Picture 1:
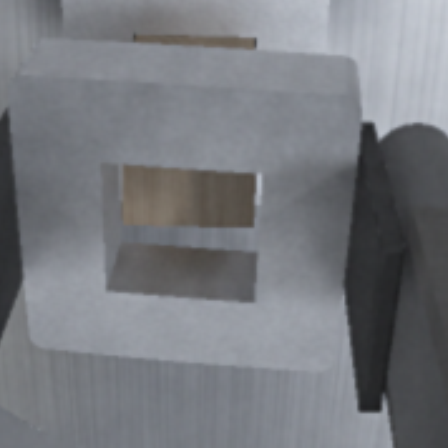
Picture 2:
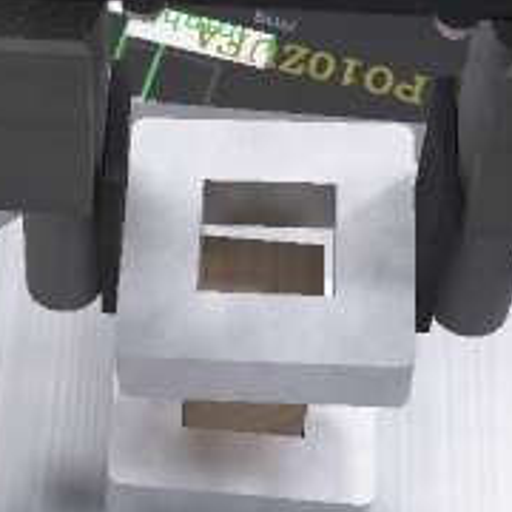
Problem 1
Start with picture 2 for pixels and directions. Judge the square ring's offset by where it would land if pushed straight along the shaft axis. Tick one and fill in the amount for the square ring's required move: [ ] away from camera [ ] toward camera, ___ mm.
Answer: Away from camera, 0.7 mm

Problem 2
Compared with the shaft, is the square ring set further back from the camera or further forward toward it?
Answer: Further forward

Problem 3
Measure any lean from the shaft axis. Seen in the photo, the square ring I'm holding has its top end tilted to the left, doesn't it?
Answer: Yes

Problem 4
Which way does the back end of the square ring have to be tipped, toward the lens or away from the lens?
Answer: Away from the lens
